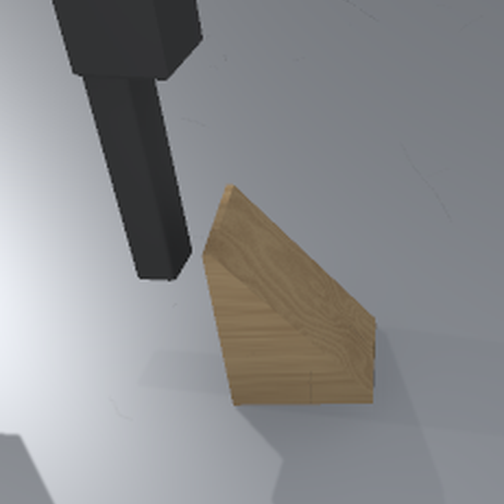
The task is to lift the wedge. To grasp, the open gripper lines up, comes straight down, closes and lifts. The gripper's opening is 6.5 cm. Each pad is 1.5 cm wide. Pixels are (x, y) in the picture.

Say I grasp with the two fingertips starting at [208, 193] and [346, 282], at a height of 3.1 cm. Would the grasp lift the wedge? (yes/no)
no
